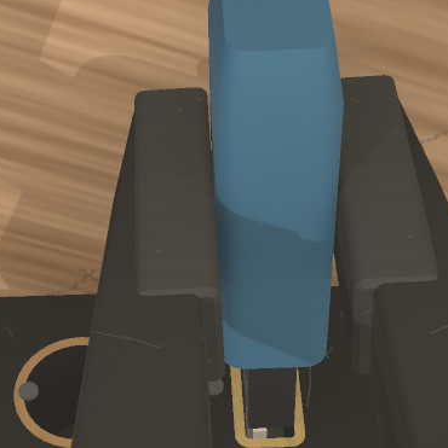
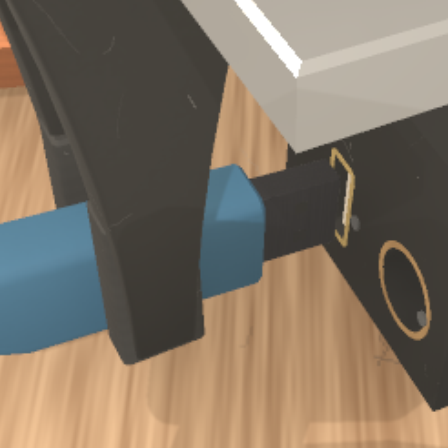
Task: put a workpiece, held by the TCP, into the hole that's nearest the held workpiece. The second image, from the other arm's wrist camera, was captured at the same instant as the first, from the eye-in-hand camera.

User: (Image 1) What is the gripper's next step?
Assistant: It's lined up and straight, so guide it straight in.

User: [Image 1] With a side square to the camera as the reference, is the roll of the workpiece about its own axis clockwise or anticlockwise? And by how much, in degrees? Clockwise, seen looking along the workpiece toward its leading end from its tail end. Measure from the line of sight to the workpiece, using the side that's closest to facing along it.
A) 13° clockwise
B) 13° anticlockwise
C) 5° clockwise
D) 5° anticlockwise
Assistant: D
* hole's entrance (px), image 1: [265, 385]
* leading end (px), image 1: [266, 377]
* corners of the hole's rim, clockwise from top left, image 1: [237, 336], [284, 335], [295, 437], [245, 439]
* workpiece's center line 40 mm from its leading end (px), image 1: [272, 80]
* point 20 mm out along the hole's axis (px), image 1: [269, 255]
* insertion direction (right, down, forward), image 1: [0.06, 0.72, 0.69]
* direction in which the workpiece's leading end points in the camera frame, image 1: [0.07, 0.72, 0.69]
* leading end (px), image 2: [330, 200]
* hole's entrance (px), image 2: [339, 198]
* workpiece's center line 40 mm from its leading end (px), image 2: [36, 283]
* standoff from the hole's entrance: 1.3 mm
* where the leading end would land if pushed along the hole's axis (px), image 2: [339, 197]
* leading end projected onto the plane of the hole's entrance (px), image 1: [266, 385]

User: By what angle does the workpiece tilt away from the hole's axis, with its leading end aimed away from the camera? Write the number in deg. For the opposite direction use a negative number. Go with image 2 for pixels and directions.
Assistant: 0
